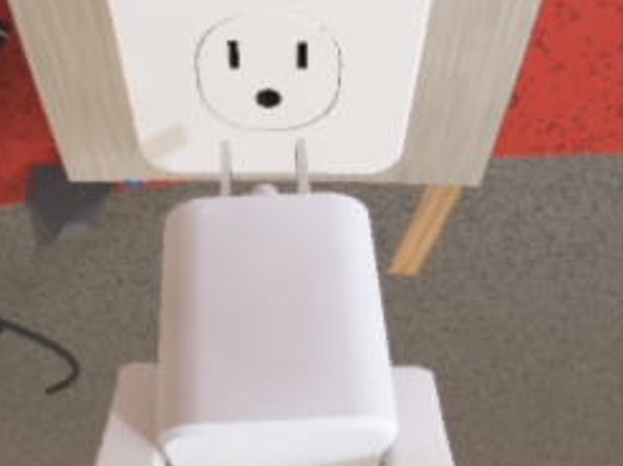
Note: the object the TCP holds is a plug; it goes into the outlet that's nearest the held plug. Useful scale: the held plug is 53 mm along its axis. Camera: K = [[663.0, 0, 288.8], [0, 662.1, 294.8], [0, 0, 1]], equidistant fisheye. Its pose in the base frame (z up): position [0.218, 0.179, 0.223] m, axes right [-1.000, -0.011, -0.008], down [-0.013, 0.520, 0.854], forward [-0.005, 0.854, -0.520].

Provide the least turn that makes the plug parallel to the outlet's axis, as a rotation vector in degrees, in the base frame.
[2, 4, 0]
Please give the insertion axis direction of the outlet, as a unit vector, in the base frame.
[0.00, 0.00, -1.00]
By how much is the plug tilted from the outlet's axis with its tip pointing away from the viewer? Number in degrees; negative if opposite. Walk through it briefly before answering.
Tip at [263, 169]
50 mm back along its center line: [277, 444]
If it were straight, that would be at [253, 441]
The difference has a component of 2.6 px away from the viewer
At about 2.26 px/mm, that's 2.6 / 2.26 = 1.2 mm
Its back end leans asin(1.2 / 50) = 1° that way, so its tip points toward the viewer
So: -1
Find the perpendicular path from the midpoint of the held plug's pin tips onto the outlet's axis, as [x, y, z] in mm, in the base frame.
[-0.4, -5.8, 0.0]
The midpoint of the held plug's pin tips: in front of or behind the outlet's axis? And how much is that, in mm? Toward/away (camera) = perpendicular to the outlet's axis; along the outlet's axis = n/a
5.8 mm behind
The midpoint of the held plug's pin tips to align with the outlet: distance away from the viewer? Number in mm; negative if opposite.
-5.8
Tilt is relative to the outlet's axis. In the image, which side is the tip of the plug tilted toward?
Left
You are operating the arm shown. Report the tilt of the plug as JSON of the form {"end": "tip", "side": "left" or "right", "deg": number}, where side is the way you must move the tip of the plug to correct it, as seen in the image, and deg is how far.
{"end": "tip", "side": "right", "deg": 4}
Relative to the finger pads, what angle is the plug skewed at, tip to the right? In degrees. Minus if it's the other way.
-4
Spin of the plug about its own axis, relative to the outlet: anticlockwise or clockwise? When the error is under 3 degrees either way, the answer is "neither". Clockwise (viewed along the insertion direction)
neither
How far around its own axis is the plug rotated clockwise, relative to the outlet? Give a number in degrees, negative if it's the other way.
0
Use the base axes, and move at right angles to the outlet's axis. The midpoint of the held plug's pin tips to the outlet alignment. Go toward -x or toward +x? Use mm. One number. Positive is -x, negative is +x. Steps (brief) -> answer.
Move to the right ≈ 0.1 mm, along [-1.00, 0.05, 0.00]
Move away from the viewer ≈ -5.8 mm, along [0.05, 1.00, 0.00]
x: 0.1 × -1.0 + -5.8 × 0.05 = -0.4 mm
So: 0.4
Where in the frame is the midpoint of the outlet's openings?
[268, 75]
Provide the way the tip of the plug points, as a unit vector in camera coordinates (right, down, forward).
[-0.06, -0.87, 0.50]
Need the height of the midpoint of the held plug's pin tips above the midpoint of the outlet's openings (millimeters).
19.3
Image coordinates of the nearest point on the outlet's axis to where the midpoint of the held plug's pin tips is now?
[264, 147]
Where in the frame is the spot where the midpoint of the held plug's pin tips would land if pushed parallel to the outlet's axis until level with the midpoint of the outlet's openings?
[266, 98]
